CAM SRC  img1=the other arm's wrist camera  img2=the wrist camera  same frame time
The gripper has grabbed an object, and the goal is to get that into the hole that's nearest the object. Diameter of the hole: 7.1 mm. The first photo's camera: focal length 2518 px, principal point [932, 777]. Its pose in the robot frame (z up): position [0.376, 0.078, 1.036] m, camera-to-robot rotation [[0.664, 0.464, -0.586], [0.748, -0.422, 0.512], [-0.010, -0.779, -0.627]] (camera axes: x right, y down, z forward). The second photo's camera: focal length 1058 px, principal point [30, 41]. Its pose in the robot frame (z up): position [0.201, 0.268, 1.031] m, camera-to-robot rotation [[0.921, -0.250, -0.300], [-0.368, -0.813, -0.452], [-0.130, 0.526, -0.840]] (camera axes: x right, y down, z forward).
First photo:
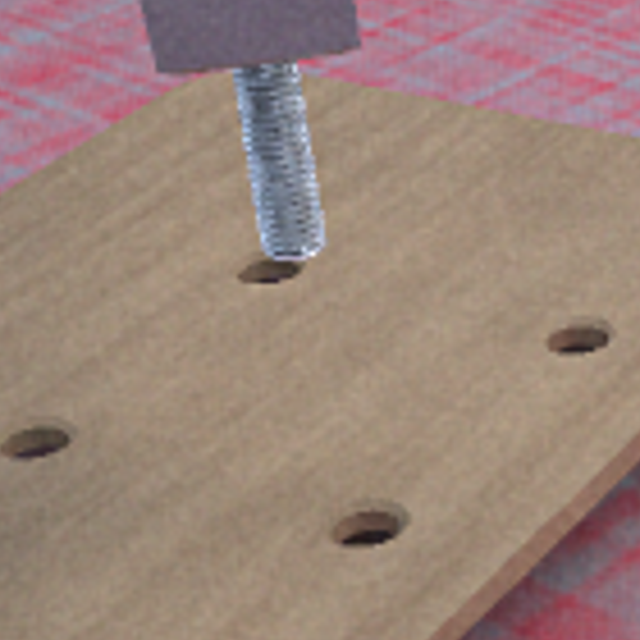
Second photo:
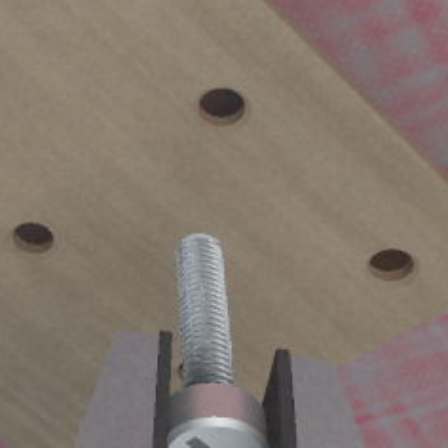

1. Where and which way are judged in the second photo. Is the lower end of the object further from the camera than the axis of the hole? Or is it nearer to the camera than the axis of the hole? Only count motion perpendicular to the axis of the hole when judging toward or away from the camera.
Further
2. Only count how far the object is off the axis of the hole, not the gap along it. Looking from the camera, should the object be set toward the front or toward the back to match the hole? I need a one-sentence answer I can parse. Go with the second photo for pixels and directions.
It should be set toward the front.
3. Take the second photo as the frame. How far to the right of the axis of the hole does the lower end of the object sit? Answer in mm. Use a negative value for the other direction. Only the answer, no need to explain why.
-4
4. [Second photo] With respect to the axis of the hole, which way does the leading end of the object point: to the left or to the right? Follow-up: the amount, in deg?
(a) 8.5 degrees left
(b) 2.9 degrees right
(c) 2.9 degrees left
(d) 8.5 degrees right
c
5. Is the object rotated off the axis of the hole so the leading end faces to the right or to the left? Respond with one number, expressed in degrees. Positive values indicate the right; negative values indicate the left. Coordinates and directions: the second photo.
-2.9
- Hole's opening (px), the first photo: [365, 522]
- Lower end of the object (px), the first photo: [294, 246]
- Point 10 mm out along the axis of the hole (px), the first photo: [350, 437]
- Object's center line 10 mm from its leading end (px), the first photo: [278, 149]
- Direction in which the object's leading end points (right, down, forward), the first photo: [-0.02, 0.75, 0.66]
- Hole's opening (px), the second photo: [221, 110]
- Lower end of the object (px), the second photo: [198, 249]
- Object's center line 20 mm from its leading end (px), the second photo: [208, 369]
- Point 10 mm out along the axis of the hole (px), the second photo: [223, 150]
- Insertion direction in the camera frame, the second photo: [0.13, -0.53, 0.84]
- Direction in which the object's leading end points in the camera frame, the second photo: [0.08, -0.52, 0.85]
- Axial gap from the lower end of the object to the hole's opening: 29 mm
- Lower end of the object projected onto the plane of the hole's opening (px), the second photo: [198, 117]
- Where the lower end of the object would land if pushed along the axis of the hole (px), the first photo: [342, 508]
